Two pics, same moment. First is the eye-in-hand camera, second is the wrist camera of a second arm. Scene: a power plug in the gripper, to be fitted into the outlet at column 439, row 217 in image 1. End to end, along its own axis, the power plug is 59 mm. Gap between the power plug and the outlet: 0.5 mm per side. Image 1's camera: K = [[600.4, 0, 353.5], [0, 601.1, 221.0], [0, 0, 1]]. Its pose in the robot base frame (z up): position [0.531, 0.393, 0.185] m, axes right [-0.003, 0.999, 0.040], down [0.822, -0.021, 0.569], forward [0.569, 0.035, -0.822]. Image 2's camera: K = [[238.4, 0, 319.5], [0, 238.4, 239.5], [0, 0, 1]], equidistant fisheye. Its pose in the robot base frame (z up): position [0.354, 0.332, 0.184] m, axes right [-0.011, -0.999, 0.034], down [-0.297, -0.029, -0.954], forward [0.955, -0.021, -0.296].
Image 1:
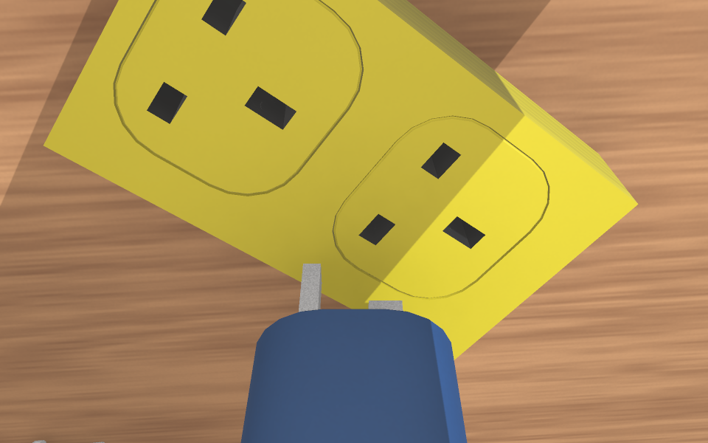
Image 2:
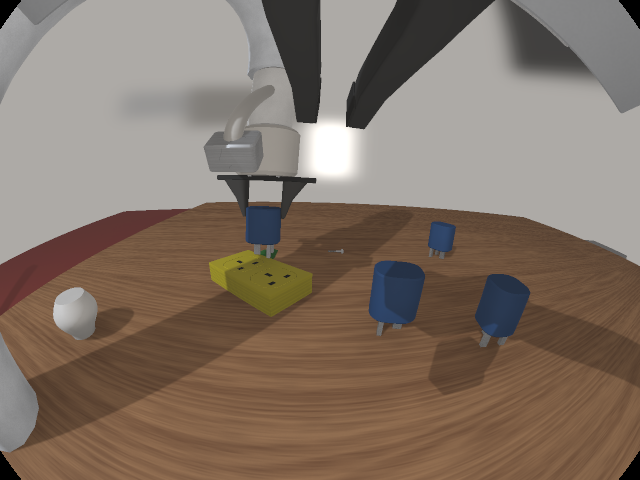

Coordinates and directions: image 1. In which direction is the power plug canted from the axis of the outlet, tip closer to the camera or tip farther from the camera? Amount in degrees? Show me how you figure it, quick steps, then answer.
Tip at (353, 304)
30 mm back along its center line: (353, 414)
If it were straight, that would be at (360, 407)
The difference has a component of 6.8 px farther from the camera
At about 3.22 px/mm, that's 6.8 / 3.22 = 2.1 mm
Its tail end leans asin(2.1 / 30) = 4° that way, so its tip points closer to the camera
Answer: 4° closer
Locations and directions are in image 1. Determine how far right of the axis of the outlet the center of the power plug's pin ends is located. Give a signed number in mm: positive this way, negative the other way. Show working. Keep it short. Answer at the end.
Tip at (353, 304), outlet at (439, 217)
Gap along the axis ≈ 3.8 mm
Pushed straight in, it lands at (353, 294)
Its miss has a component of 97.1 px left
Scale that way ≈ 4.23 px/mm
Offset = 97.1 / 4.23 = 23.0 mm
Answer: -23.0
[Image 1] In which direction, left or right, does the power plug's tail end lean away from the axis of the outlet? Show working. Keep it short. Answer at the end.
Tip at (353, 304)
30 mm back along its center line: (353, 414)
If it were straight, that would be at (360, 407)
The difference has a component of 7.7 px left
At about 4.93 px/mm, that's 7.7 / 4.93 = 1.6 mm
Its tail end leans asin(1.6 / 30) = 3° that way, so its tip points right
Answer: left
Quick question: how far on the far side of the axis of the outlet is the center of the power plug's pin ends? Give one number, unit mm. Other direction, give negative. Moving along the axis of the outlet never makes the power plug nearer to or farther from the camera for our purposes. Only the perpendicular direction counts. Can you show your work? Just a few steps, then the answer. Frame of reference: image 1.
Image 1: tip at (353, 304), outlet at (439, 217)
Image 2: tip at (262, 254), outlet at (243, 263)
Let g be the gap along the axis, d the offset away from image 1's camera, and s the offset to the right in image 1
s ≈ -23.0 mm
In image 1 it looks 14.8 mm out along the axis: 0.58 g + 0.8 d + 0.12 s = 14.8
In image 2 it looks 9.3 mm out along the axis: 0.92 g + 0.38 d + 0.06 s = 9.3
Solving: g = 3.6 mm, d = 19.3 mm
Answer: 19.3
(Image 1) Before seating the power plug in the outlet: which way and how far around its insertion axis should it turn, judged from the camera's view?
clockwise 37°
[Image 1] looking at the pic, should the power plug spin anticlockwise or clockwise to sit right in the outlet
clockwise
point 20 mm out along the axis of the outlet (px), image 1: (455, 273)
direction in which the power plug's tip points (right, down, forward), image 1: [0.00, -0.63, 0.78]
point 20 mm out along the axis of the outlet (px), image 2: (242, 247)
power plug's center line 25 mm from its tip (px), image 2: (263, 235)
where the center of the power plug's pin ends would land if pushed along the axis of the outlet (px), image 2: (263, 257)
